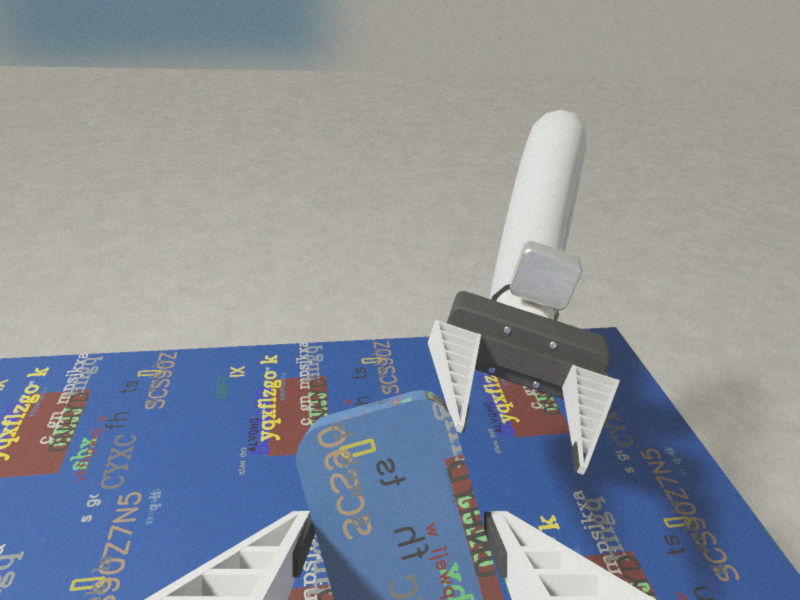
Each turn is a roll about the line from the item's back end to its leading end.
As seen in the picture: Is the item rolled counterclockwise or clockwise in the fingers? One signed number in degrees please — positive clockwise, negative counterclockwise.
-16
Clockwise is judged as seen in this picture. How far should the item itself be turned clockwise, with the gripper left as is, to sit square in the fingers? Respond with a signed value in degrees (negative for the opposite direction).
16
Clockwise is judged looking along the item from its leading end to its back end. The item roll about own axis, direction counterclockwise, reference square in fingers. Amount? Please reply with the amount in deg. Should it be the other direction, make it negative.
-16
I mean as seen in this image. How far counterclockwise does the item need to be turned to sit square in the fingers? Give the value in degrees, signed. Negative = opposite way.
-16
